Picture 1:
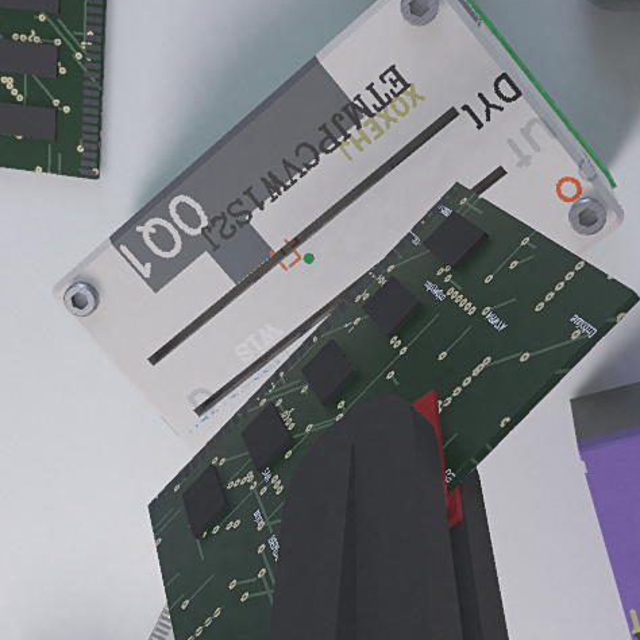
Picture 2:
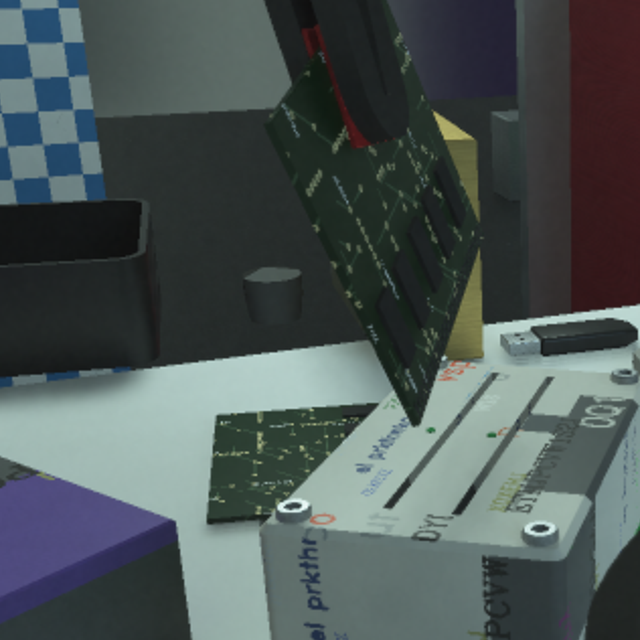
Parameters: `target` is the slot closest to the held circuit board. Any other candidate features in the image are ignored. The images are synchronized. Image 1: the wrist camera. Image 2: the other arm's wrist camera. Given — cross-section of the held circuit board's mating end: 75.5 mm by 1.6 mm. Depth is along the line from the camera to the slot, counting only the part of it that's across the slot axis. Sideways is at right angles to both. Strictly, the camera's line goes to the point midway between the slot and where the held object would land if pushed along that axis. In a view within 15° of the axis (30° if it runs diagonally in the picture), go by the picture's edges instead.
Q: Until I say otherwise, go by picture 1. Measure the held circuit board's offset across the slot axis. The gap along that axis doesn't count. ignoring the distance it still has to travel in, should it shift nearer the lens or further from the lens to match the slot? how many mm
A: nearer the lens, 4 mm
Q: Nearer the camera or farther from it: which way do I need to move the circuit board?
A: Nearer the camera.
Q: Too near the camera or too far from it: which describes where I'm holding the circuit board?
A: Too far from it.
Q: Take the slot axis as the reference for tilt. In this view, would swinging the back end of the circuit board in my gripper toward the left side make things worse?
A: No
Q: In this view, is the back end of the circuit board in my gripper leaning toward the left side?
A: No
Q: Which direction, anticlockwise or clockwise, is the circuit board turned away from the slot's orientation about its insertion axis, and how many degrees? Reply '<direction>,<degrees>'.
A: anticlockwise,4
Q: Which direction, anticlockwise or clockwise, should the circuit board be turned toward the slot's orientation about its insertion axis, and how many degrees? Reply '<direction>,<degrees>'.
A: clockwise,4
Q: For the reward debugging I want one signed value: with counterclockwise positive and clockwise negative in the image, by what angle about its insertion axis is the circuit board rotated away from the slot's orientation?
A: 4°
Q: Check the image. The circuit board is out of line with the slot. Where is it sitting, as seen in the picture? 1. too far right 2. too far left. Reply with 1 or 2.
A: 2
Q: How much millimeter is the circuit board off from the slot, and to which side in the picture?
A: 2 mm to the left
